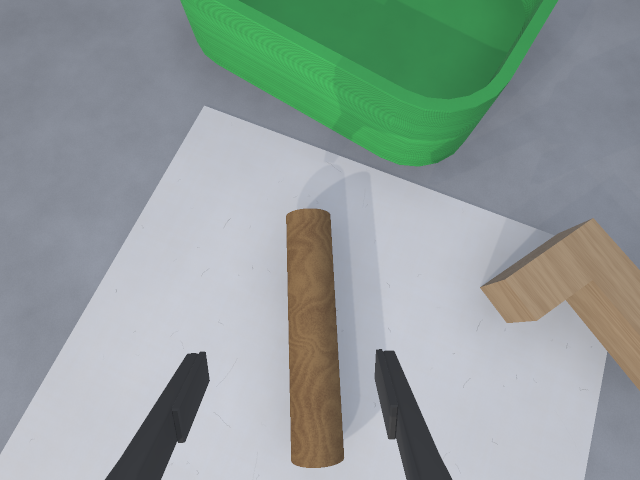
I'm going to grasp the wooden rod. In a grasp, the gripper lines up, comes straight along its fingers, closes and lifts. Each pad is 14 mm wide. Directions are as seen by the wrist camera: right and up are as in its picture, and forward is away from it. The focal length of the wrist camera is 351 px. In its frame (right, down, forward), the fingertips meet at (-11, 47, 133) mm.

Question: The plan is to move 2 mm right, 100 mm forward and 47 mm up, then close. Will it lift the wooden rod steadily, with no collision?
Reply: Yes.

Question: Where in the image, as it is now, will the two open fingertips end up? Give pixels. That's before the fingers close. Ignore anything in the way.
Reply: (259, 240) and (354, 239)

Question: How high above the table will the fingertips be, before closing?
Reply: 9 mm

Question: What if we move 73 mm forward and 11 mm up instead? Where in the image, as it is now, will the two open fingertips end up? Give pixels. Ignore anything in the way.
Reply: (247, 302) and (355, 301)

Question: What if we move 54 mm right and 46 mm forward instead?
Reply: (343, 333) and (466, 331)

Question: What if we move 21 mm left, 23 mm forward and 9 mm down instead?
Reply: (177, 368) and (320, 366)

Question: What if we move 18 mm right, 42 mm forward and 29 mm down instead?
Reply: (272, 393) and (399, 391)

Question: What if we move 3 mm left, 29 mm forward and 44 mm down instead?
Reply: (222, 439) and (359, 436)

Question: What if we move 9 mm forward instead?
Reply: (215, 357) and (371, 355)
